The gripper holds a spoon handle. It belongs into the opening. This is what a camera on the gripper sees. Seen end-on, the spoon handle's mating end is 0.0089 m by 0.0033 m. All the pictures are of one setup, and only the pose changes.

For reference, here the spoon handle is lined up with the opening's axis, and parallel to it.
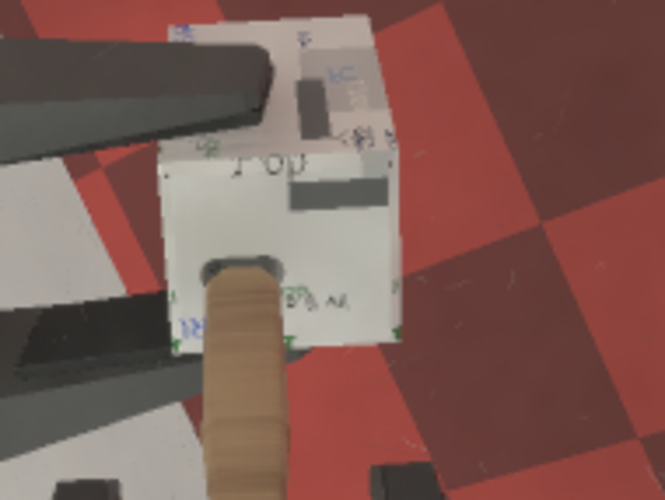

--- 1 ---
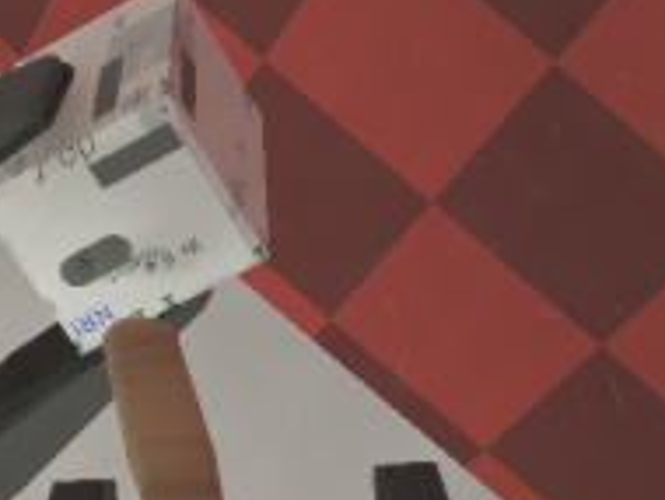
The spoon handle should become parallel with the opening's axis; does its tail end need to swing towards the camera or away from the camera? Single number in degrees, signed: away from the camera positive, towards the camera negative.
7
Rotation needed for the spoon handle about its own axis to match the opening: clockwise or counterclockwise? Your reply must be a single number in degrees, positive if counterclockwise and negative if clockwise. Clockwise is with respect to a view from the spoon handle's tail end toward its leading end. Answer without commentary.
30
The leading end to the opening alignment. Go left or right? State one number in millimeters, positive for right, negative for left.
-5.8
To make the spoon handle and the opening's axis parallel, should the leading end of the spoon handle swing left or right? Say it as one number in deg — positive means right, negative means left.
7
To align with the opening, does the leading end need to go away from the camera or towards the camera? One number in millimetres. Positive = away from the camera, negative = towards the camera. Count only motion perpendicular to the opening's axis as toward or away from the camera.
-1.4
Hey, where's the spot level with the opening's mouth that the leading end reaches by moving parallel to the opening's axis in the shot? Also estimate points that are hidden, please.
(140, 277)
